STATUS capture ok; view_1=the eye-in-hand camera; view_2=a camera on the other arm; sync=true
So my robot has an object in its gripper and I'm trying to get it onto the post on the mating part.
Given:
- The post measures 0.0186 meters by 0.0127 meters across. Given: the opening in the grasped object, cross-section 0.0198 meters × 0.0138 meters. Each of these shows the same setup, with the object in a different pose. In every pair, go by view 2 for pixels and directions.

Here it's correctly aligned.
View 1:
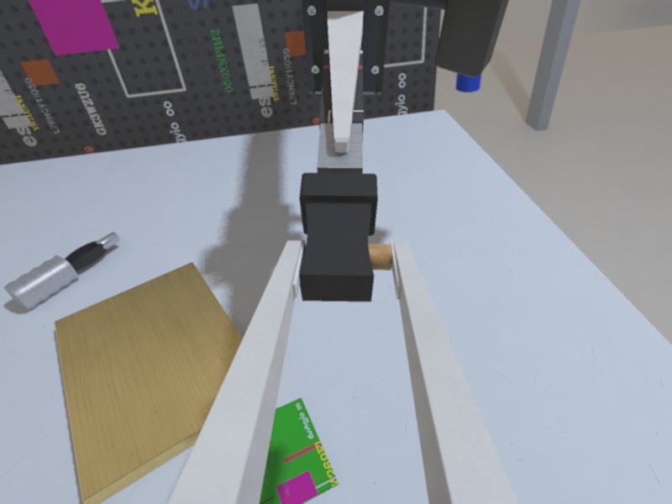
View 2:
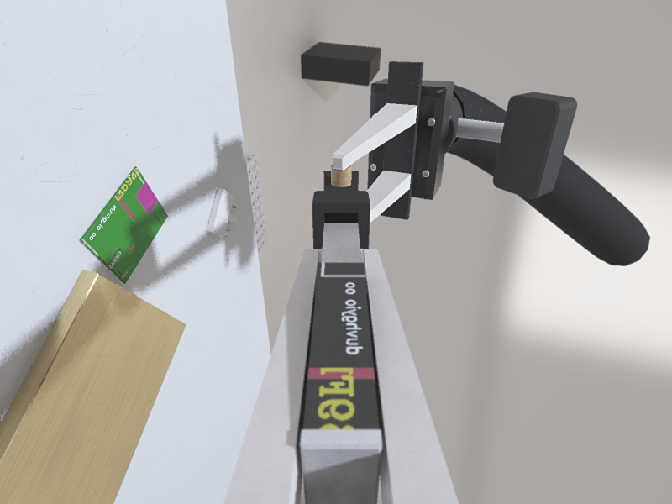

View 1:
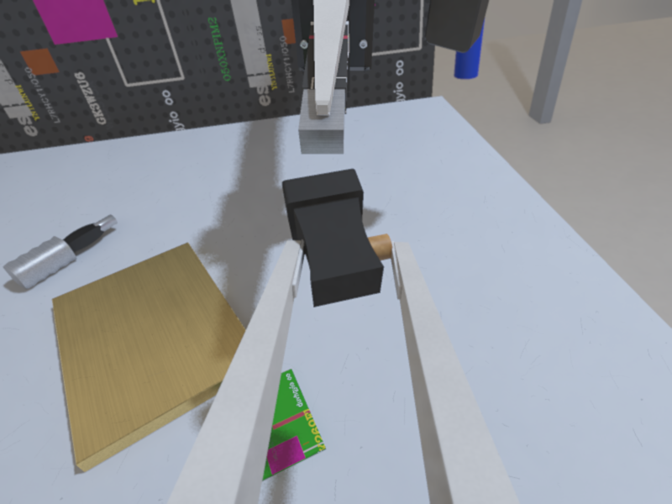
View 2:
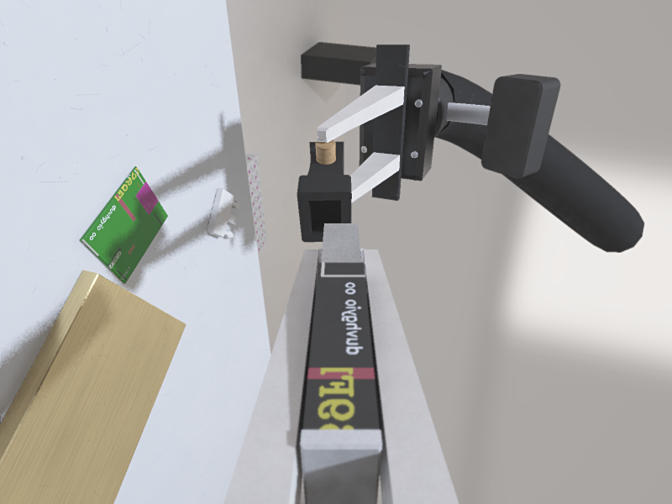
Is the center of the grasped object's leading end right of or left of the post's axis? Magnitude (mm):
7 mm left
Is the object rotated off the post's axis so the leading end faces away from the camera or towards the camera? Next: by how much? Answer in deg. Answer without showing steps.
15° away
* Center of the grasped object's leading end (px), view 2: [325, 218]
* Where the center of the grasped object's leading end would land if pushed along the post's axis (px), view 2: [323, 244]

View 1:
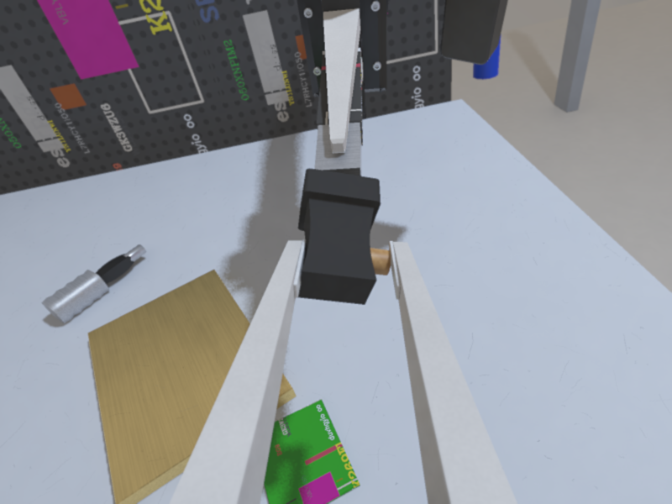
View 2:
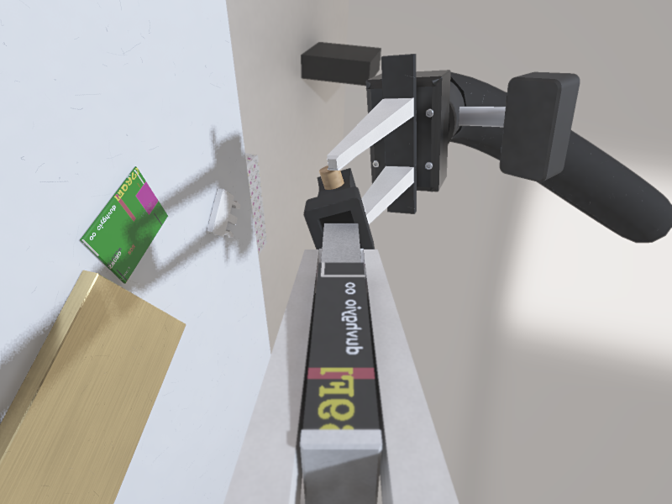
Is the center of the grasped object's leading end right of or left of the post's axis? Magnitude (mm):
0 mm
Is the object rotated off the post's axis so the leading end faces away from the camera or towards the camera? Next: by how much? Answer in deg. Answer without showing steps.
0°
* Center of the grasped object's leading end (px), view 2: [340, 236]
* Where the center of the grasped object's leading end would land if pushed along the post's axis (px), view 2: [340, 244]

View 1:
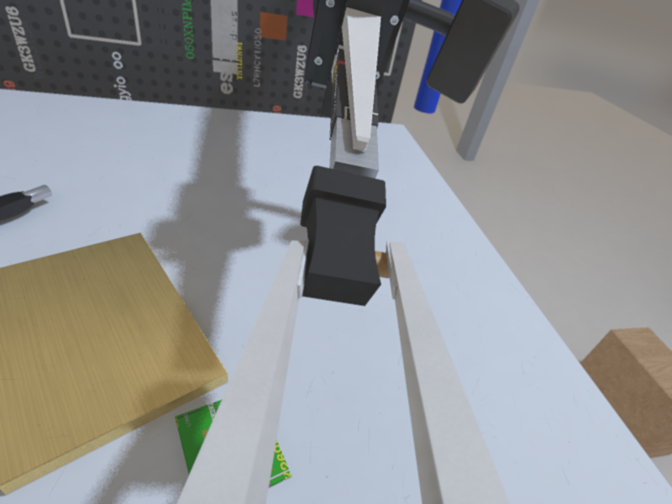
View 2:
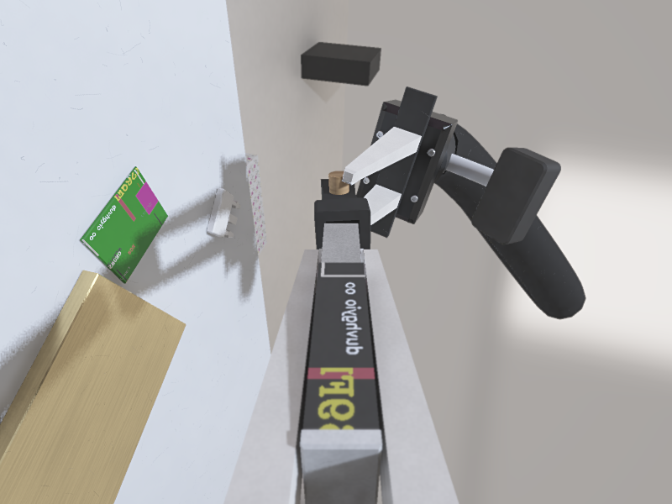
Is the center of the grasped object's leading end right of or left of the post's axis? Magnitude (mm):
1 mm right
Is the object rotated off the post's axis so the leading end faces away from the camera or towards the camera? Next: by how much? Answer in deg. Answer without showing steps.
0°
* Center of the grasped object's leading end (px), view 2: [343, 242]
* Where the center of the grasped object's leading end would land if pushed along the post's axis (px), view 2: [343, 255]

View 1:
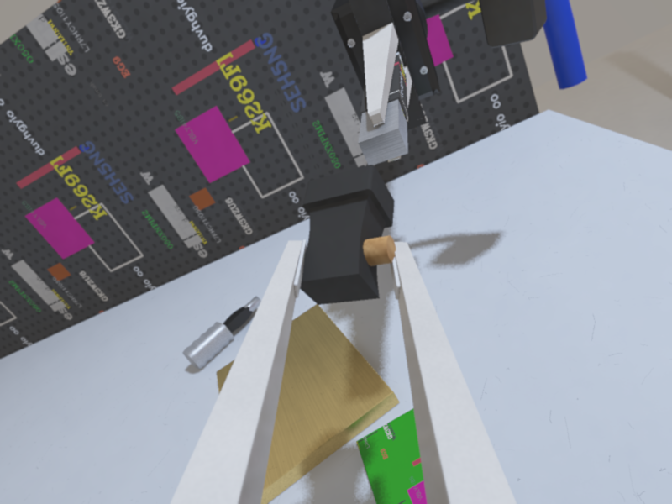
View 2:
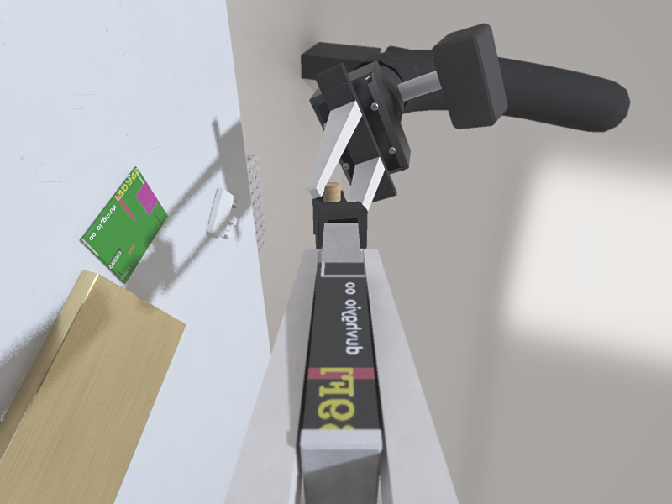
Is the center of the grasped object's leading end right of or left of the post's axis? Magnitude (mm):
1 mm right
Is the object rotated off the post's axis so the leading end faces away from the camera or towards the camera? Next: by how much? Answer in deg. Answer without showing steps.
7° towards
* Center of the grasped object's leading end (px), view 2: [343, 239]
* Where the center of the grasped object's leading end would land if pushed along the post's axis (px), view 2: [343, 271]
